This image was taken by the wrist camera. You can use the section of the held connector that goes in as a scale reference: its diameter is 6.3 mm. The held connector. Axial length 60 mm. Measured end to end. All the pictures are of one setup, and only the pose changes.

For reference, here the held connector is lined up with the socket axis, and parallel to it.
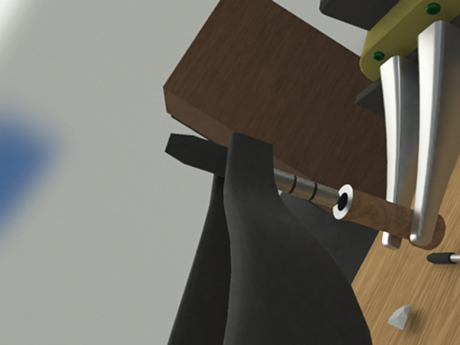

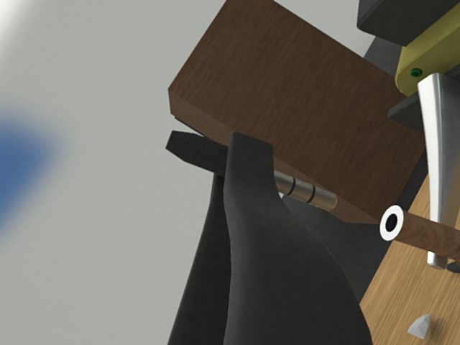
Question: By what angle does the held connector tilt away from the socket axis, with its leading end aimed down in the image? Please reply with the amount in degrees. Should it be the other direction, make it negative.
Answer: 2.3

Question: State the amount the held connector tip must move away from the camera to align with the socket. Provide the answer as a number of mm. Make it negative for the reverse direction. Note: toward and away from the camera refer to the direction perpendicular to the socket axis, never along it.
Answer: -4.2
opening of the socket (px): (391, 222)
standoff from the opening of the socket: 20.4 mm

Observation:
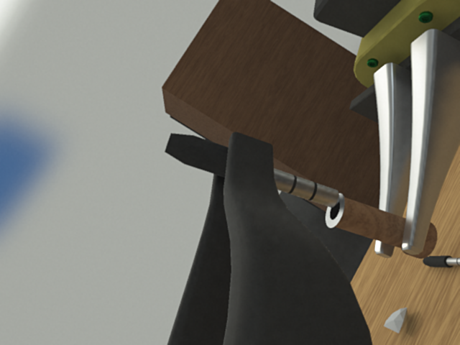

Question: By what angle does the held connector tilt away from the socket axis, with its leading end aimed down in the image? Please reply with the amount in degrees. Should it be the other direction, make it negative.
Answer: 0.0

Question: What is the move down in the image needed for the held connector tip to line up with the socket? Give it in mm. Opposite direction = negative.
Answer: 3.6

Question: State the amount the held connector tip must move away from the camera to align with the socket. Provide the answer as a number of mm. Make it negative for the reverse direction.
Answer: 0.4
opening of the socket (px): (334, 210)
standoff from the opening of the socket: 1.0 mm

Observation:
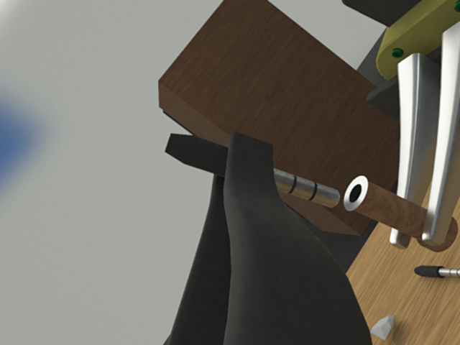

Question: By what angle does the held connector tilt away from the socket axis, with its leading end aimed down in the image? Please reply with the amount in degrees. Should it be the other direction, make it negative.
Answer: -5.5

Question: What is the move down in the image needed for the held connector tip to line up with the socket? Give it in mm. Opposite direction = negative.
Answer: -4.6

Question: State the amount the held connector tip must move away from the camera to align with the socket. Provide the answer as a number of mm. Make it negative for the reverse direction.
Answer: -6.0
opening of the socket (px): (355, 193)
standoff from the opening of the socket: 2.1 mm

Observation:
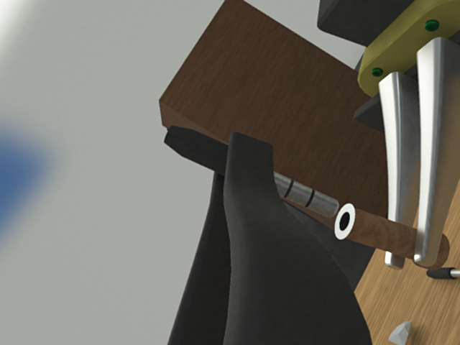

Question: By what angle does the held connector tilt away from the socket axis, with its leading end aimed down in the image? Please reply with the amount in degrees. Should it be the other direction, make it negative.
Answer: 6.1

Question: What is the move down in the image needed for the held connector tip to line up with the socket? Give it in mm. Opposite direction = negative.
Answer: 2.5

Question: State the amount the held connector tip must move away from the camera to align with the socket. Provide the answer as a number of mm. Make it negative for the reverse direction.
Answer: 2.6
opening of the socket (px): (344, 221)
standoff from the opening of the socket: 5.5 mm

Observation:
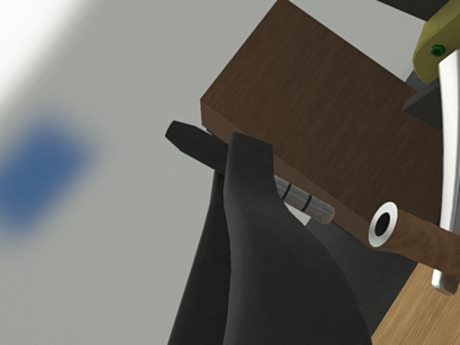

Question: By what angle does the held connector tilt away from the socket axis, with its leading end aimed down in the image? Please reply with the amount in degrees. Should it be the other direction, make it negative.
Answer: 5.4

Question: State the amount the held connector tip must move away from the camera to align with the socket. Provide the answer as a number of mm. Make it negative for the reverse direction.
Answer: -28.5
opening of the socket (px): (382, 224)
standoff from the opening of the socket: 2.5 mm

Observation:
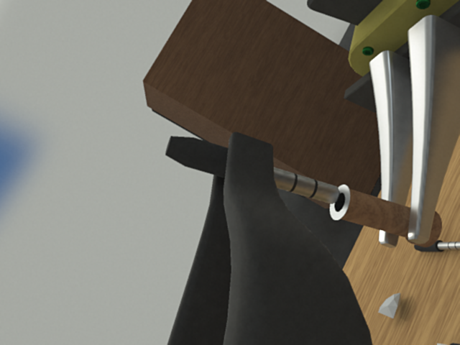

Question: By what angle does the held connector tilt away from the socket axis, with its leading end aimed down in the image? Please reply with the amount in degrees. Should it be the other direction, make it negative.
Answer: 0.0

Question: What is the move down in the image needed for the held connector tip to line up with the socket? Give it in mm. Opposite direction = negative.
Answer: 1.8

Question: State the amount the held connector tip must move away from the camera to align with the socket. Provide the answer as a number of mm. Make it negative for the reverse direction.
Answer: -2.9
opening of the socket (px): (339, 202)
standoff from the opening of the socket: 0.4 mm

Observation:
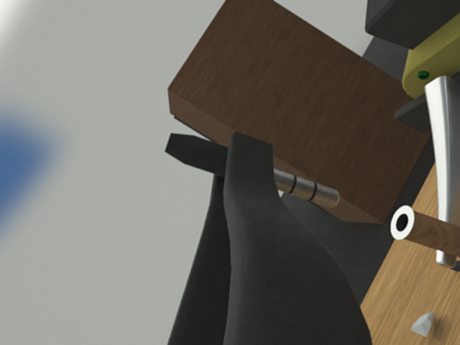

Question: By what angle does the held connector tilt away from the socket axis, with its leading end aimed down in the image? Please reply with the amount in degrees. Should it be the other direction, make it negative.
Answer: 0.1

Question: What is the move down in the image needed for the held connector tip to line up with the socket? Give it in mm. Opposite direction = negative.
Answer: 0.1

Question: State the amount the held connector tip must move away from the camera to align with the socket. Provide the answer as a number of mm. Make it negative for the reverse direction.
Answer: -0.2
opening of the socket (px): (402, 222)
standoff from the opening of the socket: 26.1 mm
